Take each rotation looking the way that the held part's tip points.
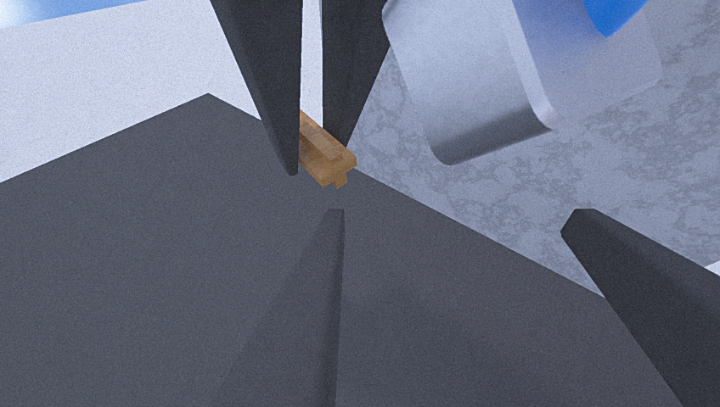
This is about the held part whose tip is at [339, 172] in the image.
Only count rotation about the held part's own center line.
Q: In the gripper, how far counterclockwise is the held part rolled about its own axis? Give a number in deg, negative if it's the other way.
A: -16
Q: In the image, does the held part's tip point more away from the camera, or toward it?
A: Toward
